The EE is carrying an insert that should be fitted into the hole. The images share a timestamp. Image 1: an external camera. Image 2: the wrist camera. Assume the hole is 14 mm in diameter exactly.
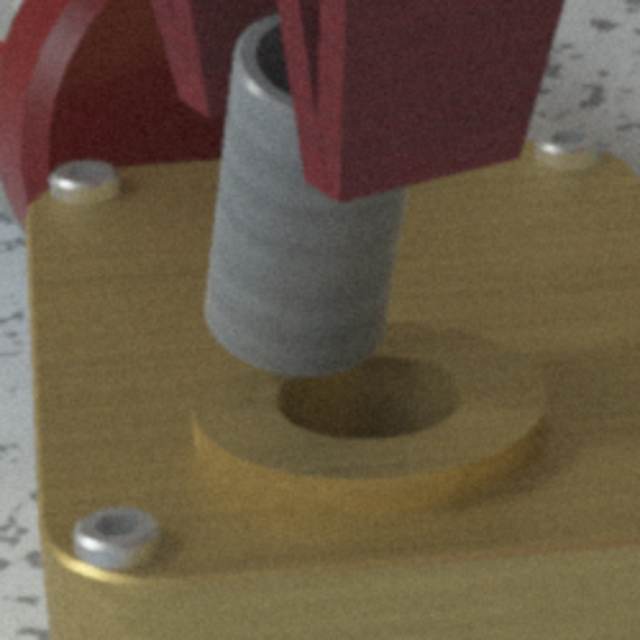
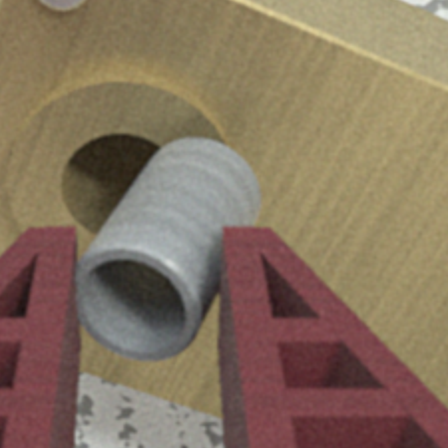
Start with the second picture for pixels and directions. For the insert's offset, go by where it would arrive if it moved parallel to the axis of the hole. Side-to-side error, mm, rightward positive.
9 mm
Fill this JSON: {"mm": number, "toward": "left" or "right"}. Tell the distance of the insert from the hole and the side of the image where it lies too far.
{"mm": 9, "toward": "right"}
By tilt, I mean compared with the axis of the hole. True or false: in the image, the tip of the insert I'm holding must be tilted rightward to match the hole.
False
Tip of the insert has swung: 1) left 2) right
2
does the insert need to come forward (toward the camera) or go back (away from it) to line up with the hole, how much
back, 1 mm
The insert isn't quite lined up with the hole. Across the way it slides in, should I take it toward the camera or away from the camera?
away
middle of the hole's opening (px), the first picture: (370, 396)
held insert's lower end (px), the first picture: (295, 315)
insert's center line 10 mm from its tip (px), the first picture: (310, 213)
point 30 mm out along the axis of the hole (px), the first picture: (354, 12)
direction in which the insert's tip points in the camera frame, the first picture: [-0.16, 0.71, 0.68]
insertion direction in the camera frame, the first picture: [0.01, 0.88, 0.48]
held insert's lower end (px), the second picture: (201, 193)
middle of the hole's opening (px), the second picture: (121, 187)
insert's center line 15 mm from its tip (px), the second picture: (161, 260)
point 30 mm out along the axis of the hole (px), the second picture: (115, 338)
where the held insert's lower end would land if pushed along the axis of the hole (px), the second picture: (200, 179)
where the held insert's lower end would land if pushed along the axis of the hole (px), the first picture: (297, 356)
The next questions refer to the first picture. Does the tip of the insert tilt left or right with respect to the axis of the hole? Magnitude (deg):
9 degrees left
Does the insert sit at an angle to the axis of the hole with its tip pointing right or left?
left
